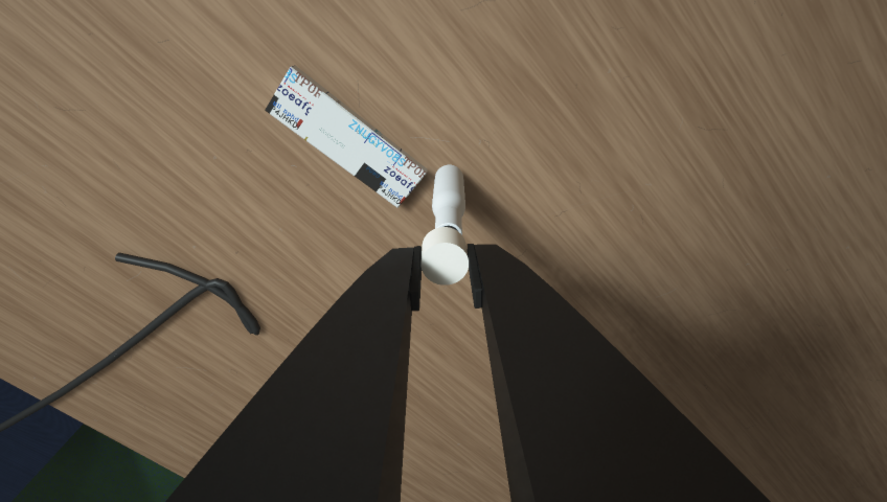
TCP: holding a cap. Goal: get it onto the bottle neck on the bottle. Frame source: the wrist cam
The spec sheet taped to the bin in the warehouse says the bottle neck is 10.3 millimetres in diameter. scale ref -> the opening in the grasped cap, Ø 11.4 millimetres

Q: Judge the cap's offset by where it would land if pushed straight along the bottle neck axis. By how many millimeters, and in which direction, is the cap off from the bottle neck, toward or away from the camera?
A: 1.9 mm toward the camera

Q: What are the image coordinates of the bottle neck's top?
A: [448, 236]

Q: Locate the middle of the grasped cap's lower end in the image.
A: [444, 247]

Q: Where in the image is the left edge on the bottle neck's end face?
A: [434, 235]

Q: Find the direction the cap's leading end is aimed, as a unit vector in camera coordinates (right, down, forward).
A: [-0.02, -0.44, 0.90]

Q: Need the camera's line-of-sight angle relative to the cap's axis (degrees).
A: 25°

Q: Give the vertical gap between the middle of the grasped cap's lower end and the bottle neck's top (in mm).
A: 12.5 mm

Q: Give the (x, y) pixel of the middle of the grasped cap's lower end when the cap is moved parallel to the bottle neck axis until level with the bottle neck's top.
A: [444, 231]

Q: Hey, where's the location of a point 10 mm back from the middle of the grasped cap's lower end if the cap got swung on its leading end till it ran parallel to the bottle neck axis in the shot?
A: [443, 261]
